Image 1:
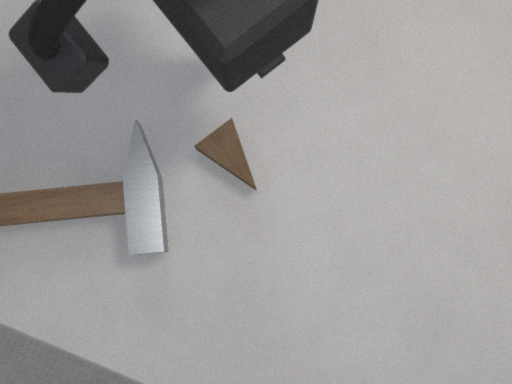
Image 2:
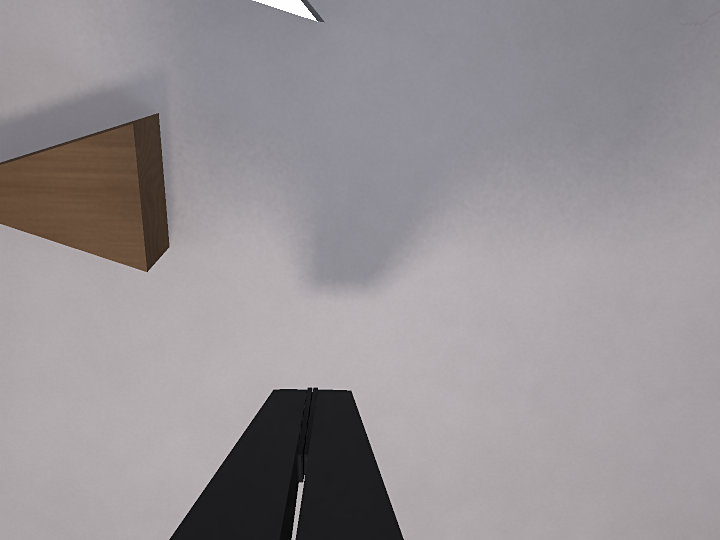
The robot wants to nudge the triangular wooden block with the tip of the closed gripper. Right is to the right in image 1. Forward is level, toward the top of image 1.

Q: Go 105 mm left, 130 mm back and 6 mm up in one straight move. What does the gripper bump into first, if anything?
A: Nothing
